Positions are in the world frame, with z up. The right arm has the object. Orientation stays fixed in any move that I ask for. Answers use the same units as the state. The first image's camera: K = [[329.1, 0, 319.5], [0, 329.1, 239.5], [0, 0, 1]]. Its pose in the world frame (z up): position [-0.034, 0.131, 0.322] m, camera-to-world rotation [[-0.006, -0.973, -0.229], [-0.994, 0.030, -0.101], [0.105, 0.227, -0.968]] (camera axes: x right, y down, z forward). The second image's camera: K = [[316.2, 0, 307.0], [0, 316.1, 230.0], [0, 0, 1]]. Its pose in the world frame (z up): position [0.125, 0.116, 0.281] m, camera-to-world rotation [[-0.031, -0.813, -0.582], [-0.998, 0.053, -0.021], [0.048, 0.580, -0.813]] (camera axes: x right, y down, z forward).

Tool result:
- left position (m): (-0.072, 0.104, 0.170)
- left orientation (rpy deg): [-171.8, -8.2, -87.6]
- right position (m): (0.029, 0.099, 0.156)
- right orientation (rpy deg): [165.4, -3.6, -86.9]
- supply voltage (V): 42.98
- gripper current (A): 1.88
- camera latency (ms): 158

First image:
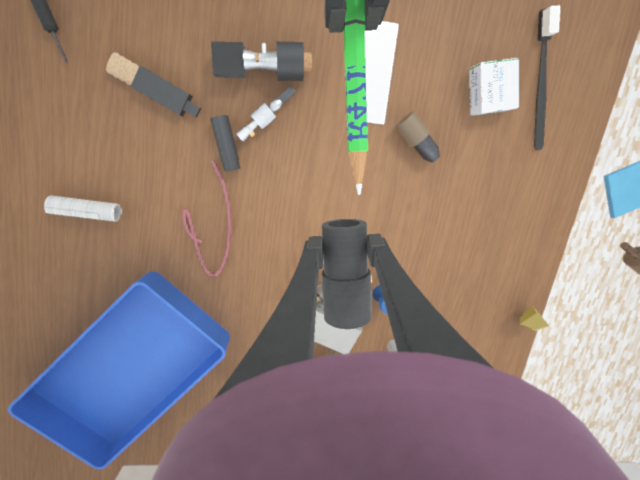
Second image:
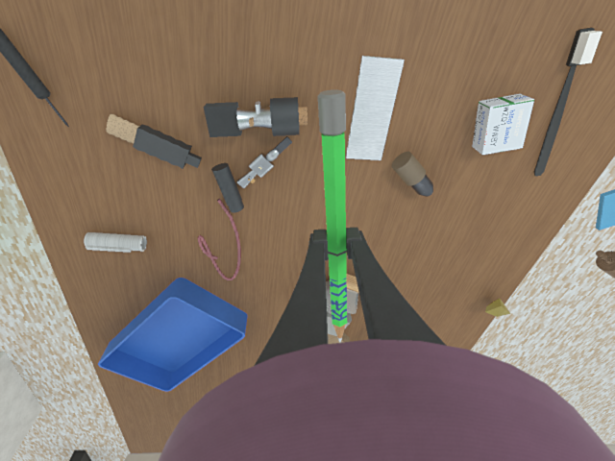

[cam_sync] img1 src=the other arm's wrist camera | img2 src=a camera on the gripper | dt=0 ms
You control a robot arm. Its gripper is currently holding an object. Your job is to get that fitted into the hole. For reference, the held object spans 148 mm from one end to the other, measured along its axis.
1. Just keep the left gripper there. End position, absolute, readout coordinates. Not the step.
(-0.072, 0.104, 0.170)

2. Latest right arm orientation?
[165.4, -3.6, -86.9]
